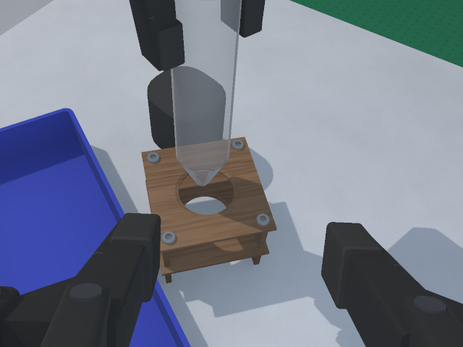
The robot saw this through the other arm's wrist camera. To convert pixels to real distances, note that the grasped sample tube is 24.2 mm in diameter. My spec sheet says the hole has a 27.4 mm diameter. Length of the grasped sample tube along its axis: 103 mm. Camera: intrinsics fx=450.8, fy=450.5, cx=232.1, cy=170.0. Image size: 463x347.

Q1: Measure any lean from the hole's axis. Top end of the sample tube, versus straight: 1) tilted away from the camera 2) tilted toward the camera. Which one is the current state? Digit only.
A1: 1
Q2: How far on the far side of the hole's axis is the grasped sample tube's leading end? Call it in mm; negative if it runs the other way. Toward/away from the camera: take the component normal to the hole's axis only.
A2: 2
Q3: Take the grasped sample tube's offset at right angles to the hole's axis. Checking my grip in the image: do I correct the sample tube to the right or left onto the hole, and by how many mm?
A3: Right, 2 mm
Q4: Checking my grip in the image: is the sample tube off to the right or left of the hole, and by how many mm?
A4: Left, 2 mm
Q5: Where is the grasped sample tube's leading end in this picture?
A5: (202, 181)
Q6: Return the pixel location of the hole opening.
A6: (206, 189)
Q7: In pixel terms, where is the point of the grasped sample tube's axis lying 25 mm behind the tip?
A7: (202, 147)
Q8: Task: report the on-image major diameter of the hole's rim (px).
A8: 55
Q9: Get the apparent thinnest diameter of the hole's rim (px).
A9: 46
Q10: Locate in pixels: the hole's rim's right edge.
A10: (233, 191)
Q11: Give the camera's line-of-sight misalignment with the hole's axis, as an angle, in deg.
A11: 33.7
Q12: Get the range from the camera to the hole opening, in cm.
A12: 22.4 cm
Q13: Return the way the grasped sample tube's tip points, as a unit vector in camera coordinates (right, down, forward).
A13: [-0.06, 0.63, 0.77]
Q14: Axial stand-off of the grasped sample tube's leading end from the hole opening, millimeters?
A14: 4 mm
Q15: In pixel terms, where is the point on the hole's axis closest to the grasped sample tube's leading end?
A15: (206, 185)
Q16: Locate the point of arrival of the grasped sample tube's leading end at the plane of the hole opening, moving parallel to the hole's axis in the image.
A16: (202, 185)
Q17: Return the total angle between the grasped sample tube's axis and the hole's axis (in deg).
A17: 3.0
